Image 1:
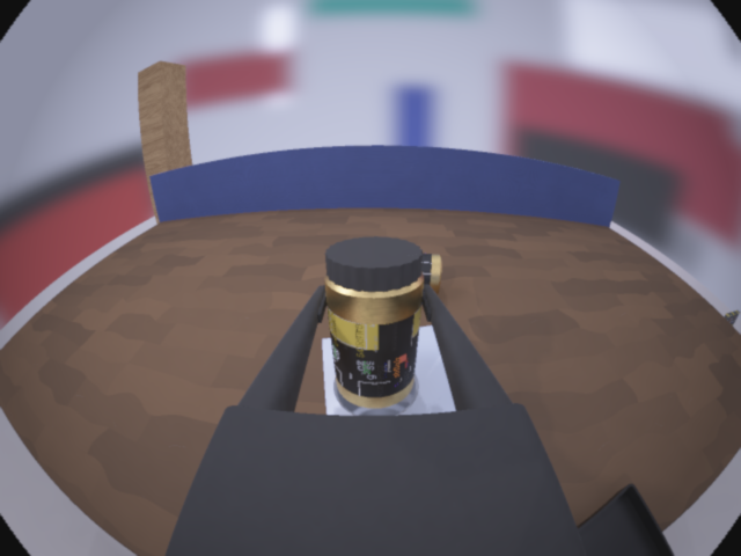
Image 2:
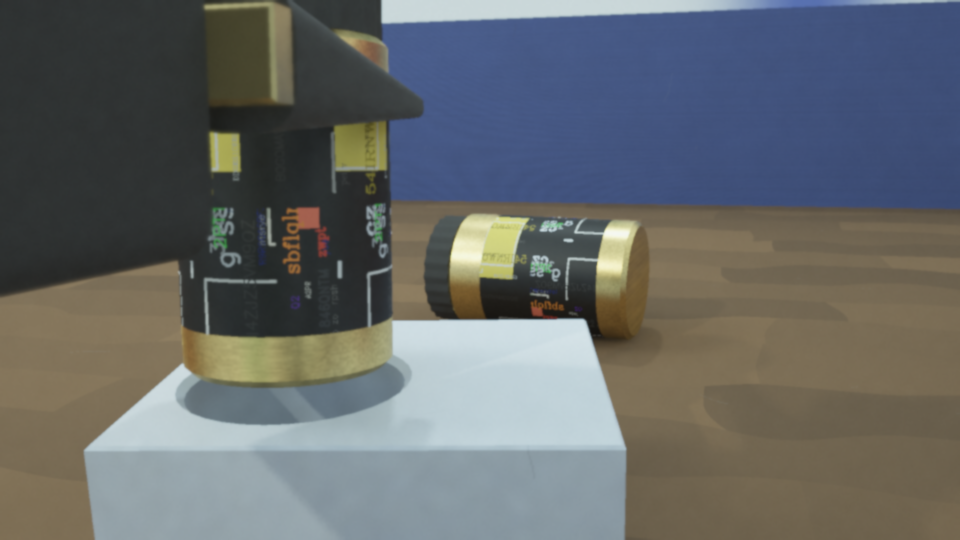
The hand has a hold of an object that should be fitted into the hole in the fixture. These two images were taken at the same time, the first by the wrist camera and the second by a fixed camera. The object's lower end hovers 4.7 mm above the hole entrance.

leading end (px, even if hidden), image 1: (374, 380)
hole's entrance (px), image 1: (376, 383)
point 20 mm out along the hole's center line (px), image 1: (376, 365)
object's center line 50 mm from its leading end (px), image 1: (374, 321)
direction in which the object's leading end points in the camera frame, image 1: [0.01, 0.91, 0.41]
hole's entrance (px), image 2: (296, 379)
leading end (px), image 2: (291, 363)
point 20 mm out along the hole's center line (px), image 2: (291, 306)
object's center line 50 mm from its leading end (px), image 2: (285, 171)
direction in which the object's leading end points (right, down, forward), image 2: [0.01, 0.99, 0.12]
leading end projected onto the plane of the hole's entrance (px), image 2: (292, 380)
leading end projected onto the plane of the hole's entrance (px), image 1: (374, 384)
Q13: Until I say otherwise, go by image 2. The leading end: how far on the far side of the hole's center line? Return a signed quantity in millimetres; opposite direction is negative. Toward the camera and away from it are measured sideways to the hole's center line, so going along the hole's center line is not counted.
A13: 0
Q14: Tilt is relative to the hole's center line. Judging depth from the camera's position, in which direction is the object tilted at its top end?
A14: Away from the camera's position
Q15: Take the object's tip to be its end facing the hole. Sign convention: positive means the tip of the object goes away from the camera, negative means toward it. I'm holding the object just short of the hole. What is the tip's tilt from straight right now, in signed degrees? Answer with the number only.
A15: -5
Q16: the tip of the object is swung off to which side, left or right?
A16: left
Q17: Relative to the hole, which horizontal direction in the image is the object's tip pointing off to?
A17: Left
